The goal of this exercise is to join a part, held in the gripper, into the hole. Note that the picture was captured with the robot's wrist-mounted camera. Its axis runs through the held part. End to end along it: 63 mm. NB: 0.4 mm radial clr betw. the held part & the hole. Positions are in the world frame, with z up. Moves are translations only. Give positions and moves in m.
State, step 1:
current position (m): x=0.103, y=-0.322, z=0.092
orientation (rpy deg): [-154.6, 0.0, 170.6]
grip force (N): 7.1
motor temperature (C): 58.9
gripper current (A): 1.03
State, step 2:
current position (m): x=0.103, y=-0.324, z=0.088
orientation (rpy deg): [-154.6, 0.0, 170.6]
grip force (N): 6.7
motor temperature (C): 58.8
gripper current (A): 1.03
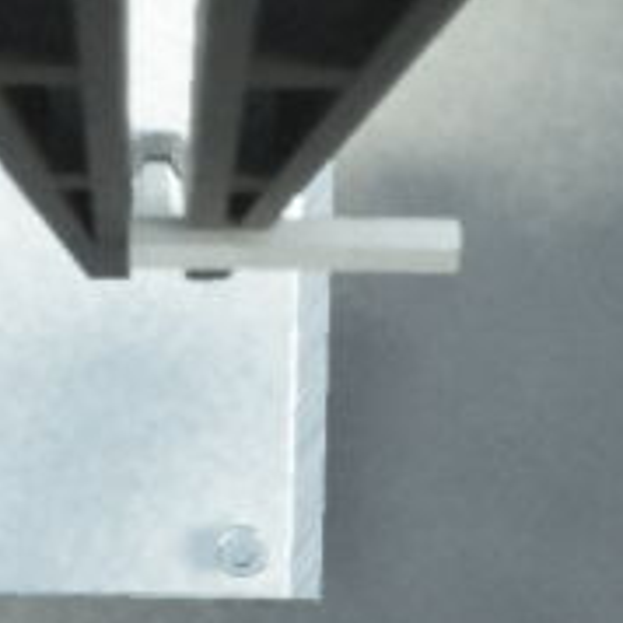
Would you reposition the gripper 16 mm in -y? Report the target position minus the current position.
x=0.000, y=-0.016, z=0.000
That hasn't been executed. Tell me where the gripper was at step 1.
x=0.103, y=-0.322, z=0.092
